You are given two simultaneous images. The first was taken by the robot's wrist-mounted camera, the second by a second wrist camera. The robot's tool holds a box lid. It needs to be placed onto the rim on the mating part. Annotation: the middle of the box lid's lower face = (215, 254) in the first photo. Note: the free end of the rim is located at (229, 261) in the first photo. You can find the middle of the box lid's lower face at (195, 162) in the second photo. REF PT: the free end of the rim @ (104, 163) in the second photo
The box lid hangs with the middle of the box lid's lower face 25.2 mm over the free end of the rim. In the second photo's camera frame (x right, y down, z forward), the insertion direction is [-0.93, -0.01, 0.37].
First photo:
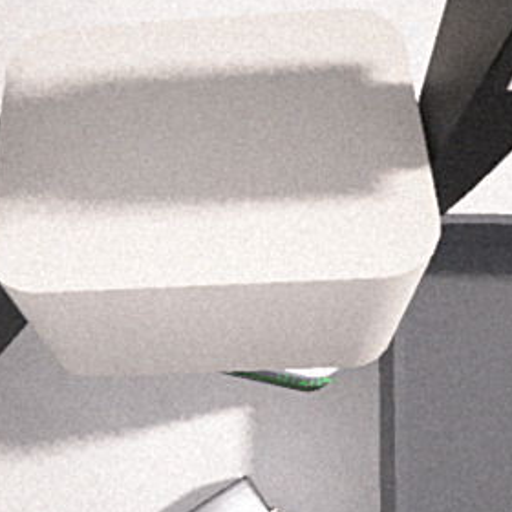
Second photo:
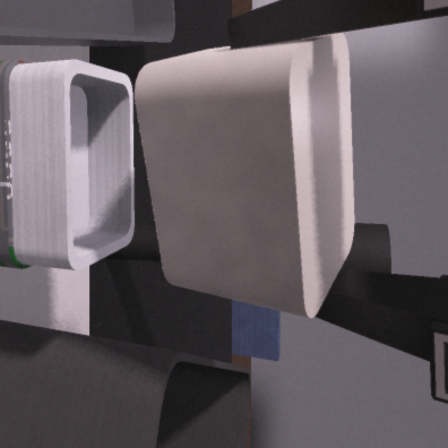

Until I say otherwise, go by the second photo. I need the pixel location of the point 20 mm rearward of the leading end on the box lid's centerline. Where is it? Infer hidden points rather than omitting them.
(266, 165)
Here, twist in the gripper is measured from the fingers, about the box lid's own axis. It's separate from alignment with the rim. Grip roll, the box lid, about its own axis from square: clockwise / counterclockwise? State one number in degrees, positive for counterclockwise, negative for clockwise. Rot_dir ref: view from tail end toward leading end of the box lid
0
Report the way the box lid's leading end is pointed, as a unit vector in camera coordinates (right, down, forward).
[-0.80, -0.04, 0.59]
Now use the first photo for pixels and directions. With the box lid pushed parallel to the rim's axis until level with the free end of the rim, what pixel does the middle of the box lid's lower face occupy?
(226, 279)
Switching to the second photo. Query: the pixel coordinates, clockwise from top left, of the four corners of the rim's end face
(63, 55), (132, 76), (134, 241), (68, 276)
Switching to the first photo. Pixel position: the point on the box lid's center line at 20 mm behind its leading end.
(209, 195)
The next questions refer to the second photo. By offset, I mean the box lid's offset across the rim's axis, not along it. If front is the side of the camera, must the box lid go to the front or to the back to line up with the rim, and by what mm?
To the front, 4.0 mm.
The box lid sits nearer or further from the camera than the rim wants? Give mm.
Further, 4.0 mm.
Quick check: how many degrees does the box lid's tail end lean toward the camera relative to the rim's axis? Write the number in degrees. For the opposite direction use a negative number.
14
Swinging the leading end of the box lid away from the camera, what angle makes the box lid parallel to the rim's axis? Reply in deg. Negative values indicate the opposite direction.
-14
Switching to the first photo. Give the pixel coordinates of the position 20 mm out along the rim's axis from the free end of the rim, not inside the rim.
(221, 239)
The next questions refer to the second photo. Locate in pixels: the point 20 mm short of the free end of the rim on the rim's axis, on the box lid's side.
(171, 163)
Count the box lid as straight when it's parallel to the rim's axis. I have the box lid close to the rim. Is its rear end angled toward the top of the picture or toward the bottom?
Bottom
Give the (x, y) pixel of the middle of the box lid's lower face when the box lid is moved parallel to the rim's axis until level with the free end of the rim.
(111, 161)
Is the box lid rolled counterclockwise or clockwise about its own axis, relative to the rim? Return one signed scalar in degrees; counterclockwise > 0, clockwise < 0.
15
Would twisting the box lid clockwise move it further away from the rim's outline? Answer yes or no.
No
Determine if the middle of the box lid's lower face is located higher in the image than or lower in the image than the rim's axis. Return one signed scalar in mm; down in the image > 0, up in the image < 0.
-0.5
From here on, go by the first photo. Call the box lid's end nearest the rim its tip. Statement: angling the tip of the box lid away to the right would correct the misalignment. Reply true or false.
true
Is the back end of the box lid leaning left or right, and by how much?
Right, 2°
